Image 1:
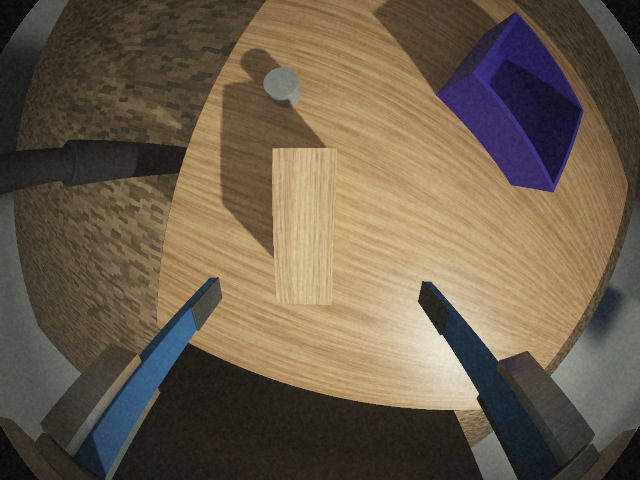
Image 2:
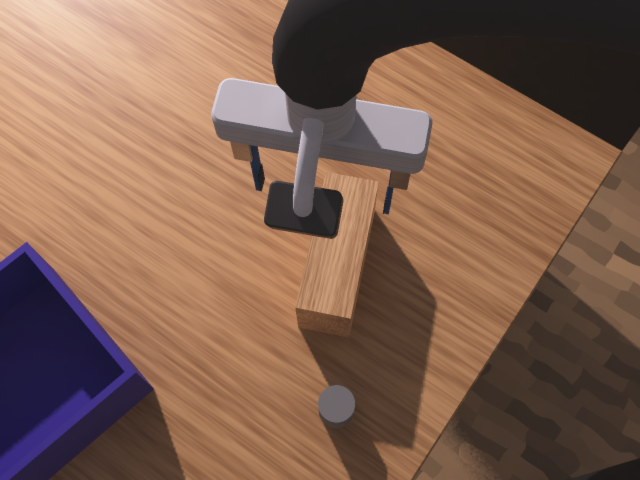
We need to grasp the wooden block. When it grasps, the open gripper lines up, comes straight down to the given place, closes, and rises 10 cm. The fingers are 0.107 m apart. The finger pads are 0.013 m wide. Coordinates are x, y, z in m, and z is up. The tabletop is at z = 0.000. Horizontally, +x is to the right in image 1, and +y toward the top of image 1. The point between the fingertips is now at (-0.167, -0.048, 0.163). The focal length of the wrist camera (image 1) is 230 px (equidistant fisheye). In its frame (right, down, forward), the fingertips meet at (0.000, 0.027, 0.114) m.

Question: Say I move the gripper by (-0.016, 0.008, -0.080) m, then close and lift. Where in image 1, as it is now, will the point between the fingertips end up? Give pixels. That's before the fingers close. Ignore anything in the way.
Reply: (301, 235)

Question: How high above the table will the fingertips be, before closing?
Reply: 0.083 m

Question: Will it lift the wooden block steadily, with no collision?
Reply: No
